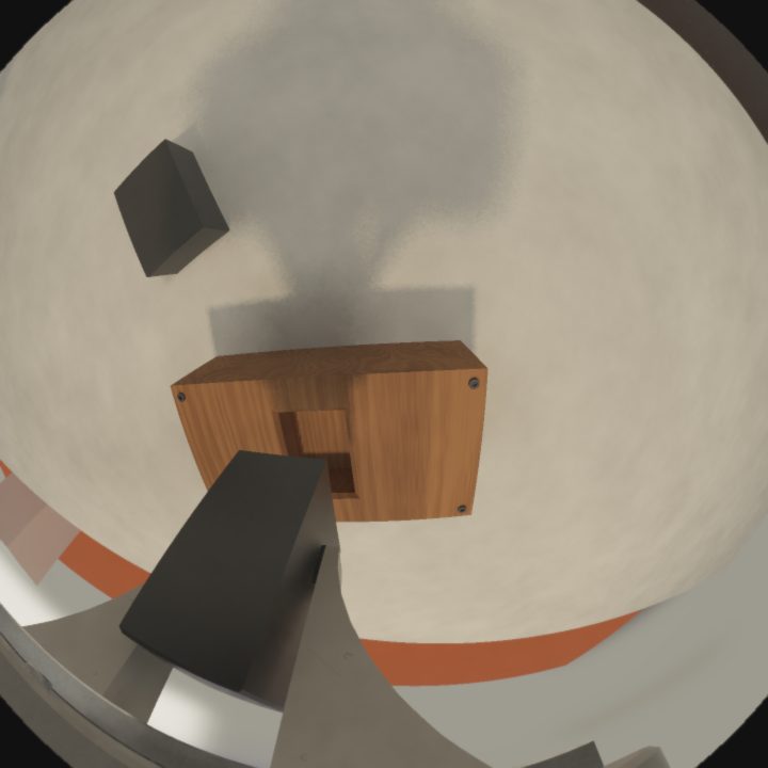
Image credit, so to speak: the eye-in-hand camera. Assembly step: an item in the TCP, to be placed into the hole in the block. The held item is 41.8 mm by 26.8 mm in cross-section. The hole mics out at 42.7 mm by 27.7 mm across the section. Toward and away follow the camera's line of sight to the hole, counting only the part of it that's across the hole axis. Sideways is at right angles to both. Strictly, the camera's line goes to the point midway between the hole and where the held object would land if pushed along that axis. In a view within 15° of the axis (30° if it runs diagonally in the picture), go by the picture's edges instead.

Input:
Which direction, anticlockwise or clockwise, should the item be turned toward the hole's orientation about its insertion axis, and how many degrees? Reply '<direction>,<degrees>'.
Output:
anticlockwise,3
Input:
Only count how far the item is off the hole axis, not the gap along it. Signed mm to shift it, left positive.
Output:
-2.6 mm
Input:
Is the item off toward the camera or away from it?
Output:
toward
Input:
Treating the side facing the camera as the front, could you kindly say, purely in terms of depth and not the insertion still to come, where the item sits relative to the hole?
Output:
In front of it
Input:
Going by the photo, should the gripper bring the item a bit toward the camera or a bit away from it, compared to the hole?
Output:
A bit away from the camera, 6.4 mm.
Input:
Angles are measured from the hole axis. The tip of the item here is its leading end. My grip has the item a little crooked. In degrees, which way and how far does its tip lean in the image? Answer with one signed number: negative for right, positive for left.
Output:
-4°
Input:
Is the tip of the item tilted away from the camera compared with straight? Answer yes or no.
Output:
no
